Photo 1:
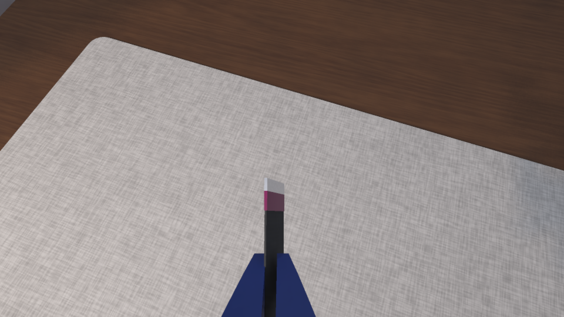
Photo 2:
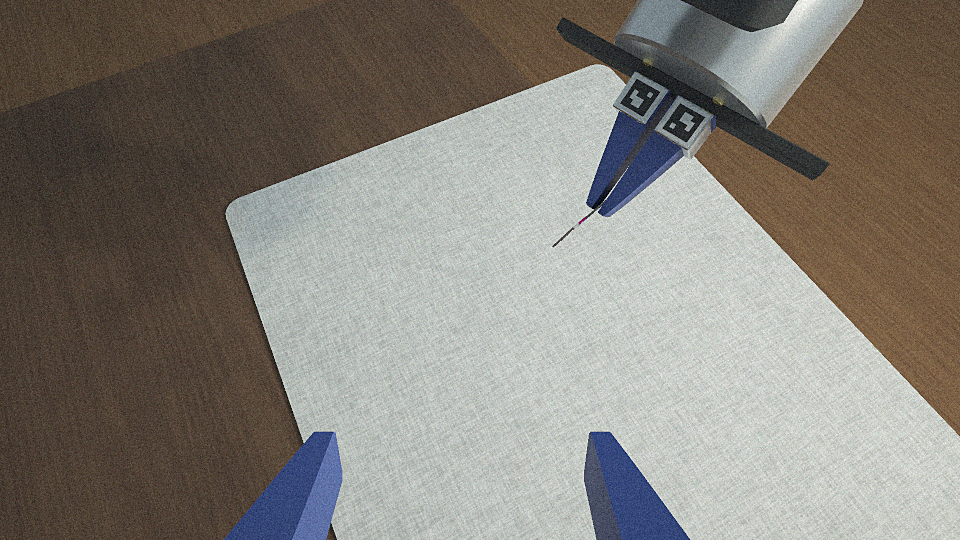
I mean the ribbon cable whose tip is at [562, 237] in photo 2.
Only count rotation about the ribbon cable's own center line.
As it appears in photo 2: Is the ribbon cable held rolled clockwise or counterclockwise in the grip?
clockwise

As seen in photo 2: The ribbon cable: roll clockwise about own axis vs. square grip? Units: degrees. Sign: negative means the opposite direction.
17

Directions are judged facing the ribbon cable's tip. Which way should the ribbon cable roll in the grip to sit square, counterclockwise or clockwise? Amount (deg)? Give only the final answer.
17° counterclockwise
